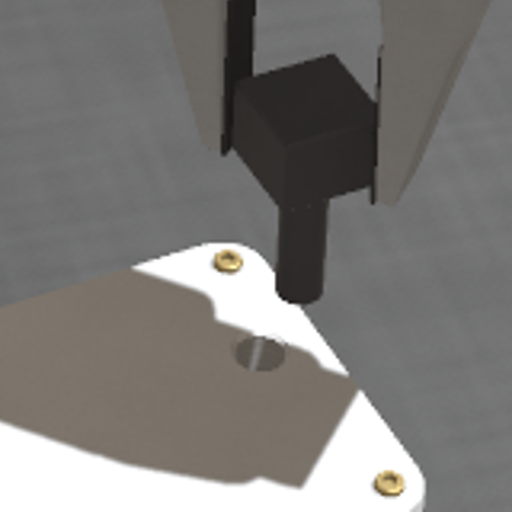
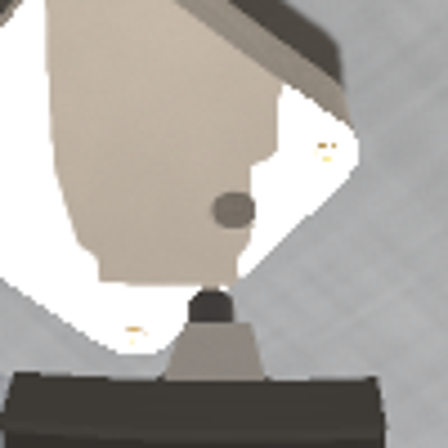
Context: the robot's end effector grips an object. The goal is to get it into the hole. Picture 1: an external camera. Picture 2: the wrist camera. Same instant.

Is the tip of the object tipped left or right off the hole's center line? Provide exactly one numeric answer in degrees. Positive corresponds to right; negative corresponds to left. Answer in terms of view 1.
0

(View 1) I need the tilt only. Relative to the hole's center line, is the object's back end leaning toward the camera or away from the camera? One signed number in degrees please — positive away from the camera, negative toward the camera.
1

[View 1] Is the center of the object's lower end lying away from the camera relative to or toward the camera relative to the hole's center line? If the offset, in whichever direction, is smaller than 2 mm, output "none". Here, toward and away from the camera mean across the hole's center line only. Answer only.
Toward

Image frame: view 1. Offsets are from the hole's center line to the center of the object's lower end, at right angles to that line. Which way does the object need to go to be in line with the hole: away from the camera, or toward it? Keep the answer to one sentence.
It needs to go away from the camera.
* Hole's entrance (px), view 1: [260, 350]
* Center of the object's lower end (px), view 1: [299, 288]
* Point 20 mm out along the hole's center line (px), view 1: [265, 247]
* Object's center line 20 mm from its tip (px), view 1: [305, 180]
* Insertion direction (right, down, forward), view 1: [-0.02, 0.86, 0.50]
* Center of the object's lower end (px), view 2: [210, 306]
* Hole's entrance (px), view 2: [234, 212]
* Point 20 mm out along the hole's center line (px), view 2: [235, 279]
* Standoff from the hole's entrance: 17.9 mm
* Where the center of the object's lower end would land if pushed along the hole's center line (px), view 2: [212, 246]
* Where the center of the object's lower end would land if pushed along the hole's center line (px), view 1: [293, 381]

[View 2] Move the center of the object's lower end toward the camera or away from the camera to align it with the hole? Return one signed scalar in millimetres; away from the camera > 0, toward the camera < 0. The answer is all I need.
-7.0

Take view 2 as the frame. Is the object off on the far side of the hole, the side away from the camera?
Yes
